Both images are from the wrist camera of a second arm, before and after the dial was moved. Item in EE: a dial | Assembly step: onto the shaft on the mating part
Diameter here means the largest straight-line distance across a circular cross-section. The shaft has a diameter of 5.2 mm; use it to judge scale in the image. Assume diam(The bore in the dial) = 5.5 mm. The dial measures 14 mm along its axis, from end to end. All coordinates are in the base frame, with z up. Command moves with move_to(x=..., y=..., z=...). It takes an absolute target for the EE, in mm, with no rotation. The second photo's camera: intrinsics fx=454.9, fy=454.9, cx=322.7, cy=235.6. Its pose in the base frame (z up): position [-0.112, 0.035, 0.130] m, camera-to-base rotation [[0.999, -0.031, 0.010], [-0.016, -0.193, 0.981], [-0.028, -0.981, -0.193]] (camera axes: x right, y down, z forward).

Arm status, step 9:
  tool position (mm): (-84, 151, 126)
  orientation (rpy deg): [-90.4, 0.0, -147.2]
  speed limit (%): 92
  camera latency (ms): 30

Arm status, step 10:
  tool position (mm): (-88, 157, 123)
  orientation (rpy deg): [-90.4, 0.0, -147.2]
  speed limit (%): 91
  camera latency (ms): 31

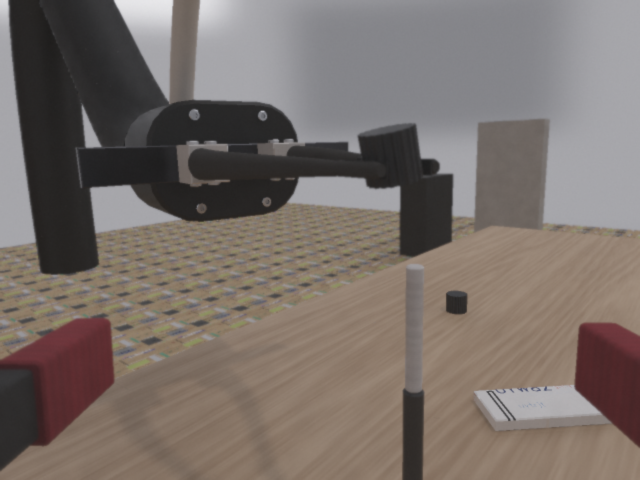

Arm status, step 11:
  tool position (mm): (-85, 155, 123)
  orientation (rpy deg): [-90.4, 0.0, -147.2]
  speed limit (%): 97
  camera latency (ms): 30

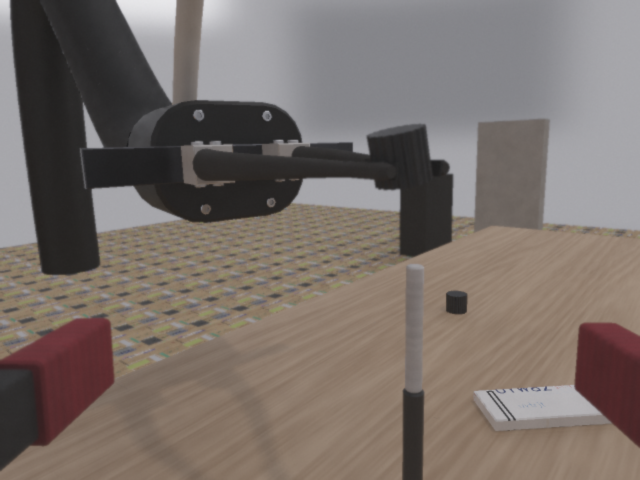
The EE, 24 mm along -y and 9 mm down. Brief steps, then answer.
Now at (-85, 155, 123)
Move by (0, -24, -9)
x: -85 + 0 = -85
y: 155 - 24 = 131
z: 123 - 9 = 114
Answer: move_to(x=-85, y=131, z=114)
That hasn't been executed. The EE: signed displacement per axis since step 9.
(-1, 4, -3)
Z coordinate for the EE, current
123 mm
